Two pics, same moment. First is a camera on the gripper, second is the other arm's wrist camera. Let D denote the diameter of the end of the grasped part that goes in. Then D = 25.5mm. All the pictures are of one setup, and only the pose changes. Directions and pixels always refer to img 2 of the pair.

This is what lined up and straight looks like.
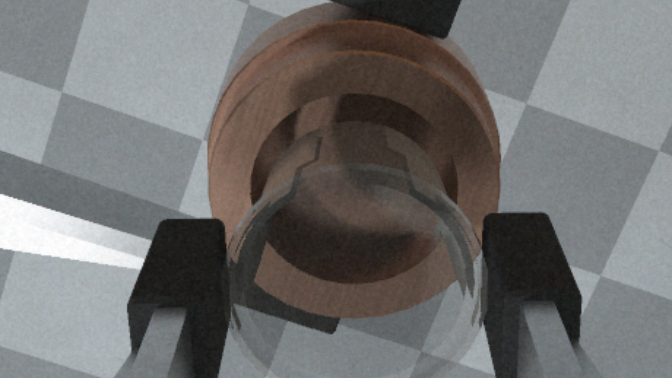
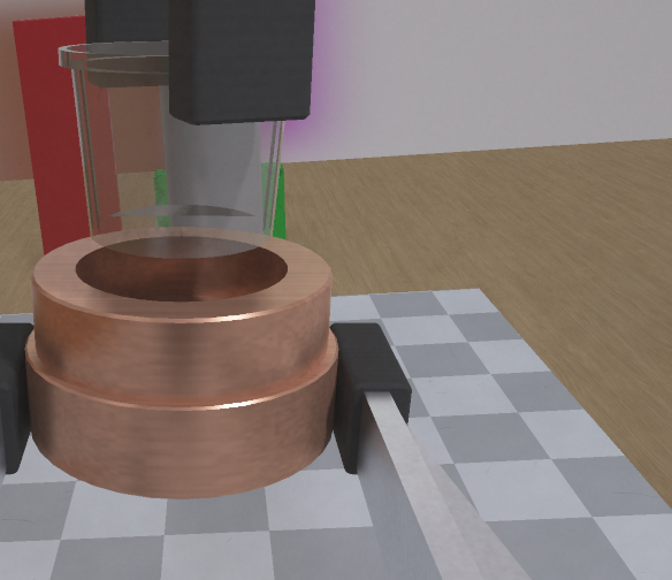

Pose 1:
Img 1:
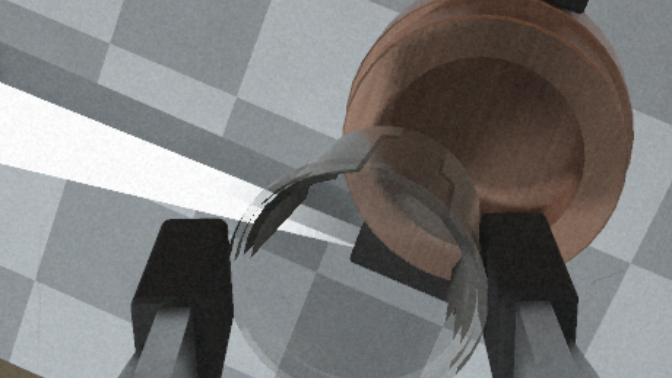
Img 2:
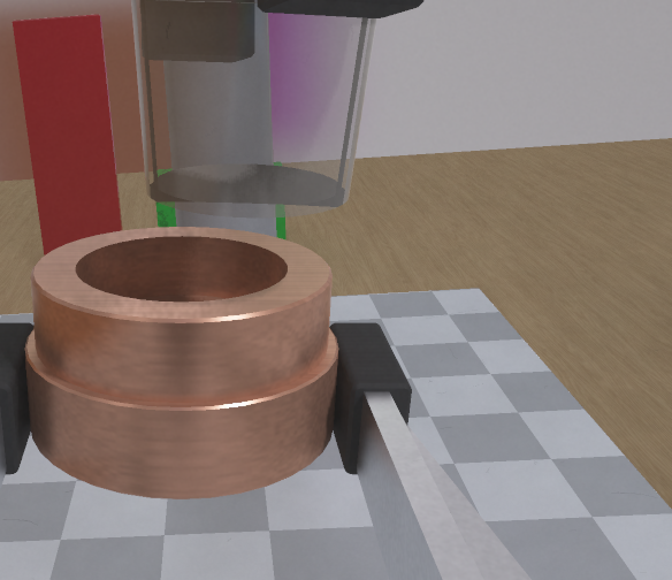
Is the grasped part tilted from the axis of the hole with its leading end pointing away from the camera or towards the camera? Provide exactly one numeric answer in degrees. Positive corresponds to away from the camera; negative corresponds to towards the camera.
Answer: +1
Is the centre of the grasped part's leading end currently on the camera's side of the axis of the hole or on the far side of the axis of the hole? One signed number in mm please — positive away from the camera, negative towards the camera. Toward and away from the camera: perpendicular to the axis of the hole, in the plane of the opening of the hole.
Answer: -9

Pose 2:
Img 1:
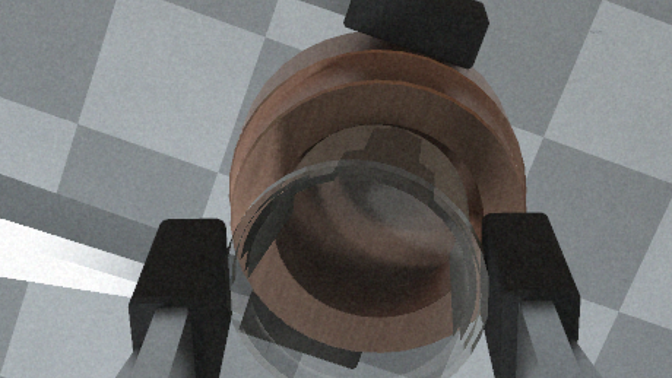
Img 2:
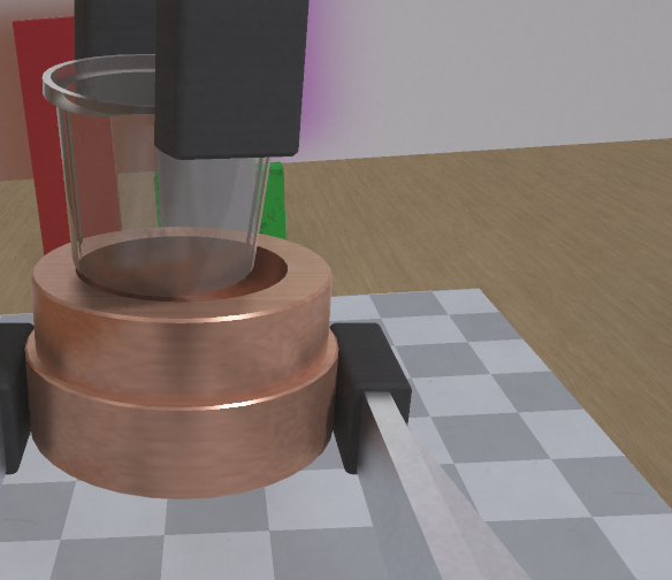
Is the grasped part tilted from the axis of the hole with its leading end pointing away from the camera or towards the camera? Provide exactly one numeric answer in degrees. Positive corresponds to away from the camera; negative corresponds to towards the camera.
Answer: +7
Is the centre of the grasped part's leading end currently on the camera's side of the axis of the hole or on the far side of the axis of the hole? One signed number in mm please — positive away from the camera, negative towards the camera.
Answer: -1

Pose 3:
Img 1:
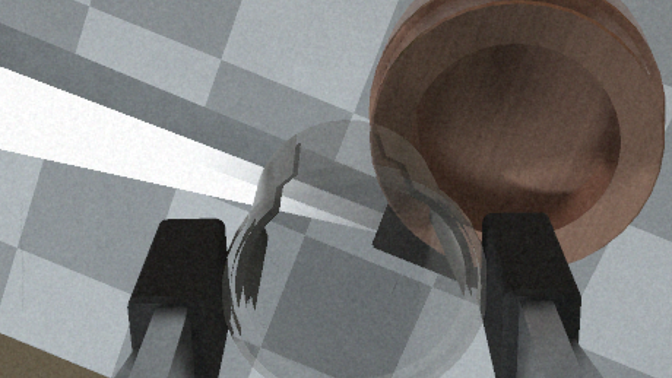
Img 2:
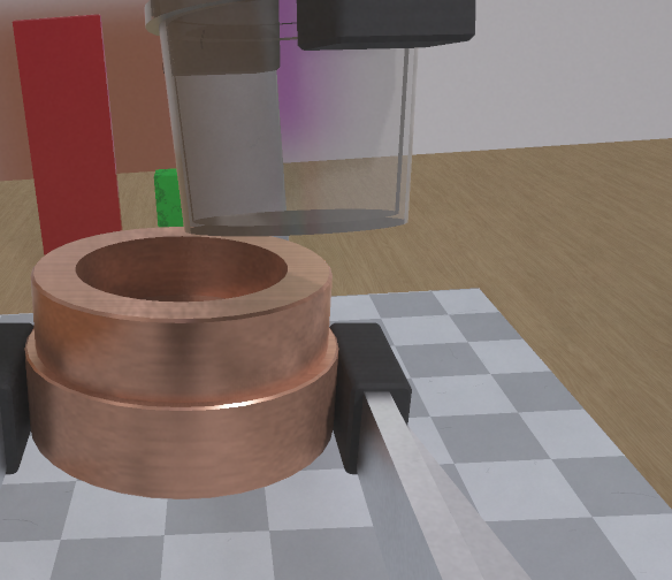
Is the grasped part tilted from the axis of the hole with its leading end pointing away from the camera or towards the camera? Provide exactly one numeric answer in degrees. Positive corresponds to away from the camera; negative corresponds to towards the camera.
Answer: -11
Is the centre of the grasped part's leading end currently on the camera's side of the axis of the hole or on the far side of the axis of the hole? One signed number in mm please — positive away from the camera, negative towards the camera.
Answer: -19

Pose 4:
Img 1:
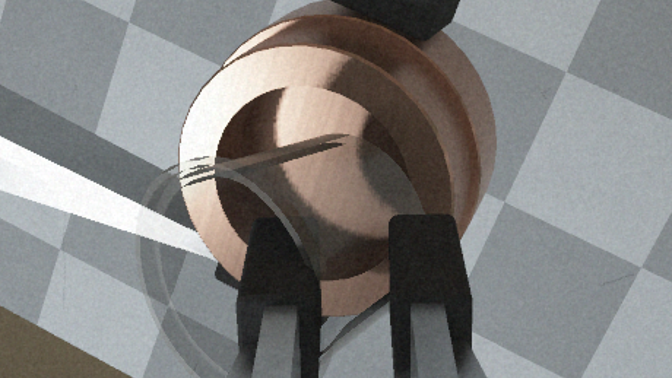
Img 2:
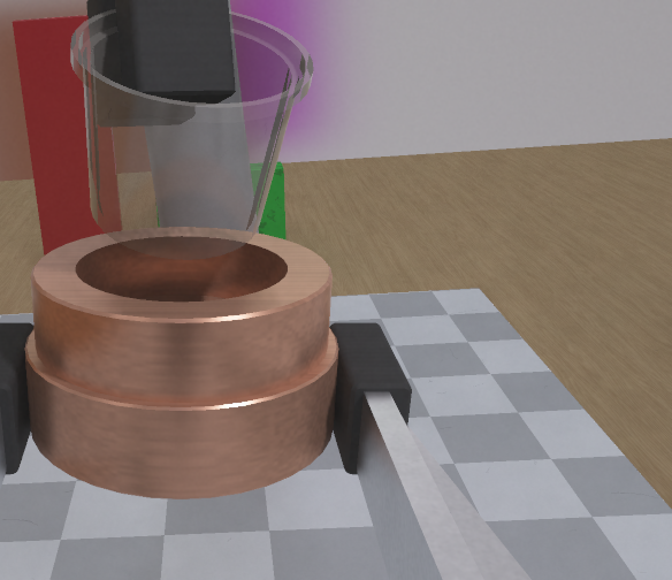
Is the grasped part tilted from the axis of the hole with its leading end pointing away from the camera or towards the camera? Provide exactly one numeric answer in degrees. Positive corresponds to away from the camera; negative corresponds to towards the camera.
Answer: +20
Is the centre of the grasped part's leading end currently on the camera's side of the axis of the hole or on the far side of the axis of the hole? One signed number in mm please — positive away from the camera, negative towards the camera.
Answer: +9
